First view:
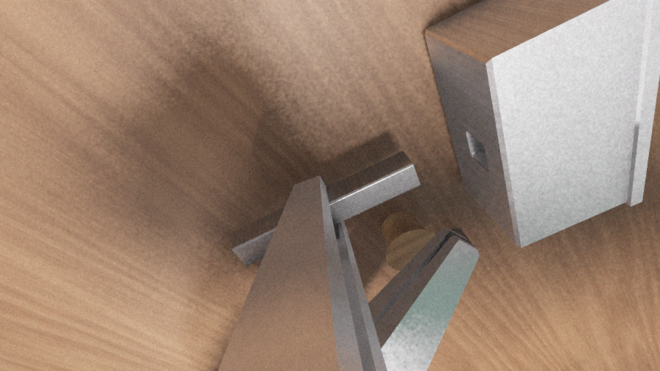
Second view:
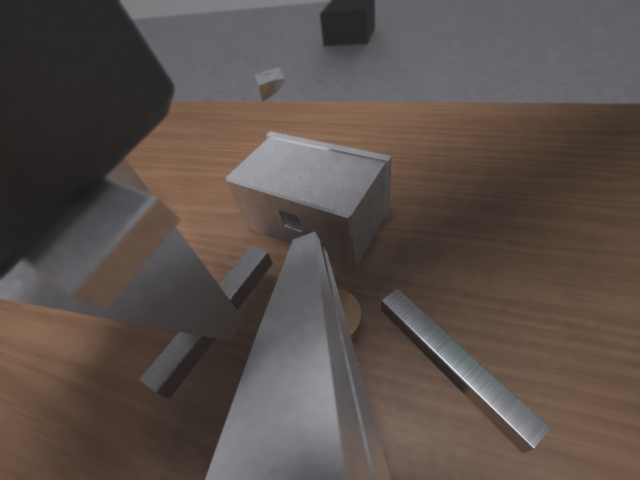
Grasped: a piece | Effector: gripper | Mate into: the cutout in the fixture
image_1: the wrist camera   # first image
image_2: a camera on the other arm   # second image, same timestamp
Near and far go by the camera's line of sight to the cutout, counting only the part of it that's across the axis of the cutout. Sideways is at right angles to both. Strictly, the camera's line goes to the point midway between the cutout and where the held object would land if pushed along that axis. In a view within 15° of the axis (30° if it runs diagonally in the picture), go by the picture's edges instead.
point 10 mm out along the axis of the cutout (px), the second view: [280, 234]
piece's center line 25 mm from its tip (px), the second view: [231, 293]
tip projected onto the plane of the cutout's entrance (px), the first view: [470, 139]
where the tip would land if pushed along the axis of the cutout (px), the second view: [287, 223]
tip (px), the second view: [262, 254]
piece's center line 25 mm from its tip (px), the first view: [350, 196]
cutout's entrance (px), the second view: [290, 221]
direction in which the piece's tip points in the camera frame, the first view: [0.90, -0.43, -0.09]
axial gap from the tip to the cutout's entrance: 2.34 cm

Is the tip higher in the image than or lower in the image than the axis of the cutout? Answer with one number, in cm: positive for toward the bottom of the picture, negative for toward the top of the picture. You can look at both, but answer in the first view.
-0.48

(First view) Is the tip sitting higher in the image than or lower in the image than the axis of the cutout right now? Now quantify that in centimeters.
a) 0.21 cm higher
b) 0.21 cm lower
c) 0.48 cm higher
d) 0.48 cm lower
c
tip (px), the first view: [411, 167]

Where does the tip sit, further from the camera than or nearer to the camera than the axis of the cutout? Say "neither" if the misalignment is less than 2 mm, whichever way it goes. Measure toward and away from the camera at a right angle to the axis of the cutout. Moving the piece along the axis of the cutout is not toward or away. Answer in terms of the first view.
neither
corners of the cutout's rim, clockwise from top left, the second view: [279, 210], [298, 216], [302, 231], [284, 225]
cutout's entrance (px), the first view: [477, 151]
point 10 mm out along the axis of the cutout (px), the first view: [451, 163]

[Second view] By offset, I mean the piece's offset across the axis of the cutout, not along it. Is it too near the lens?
No
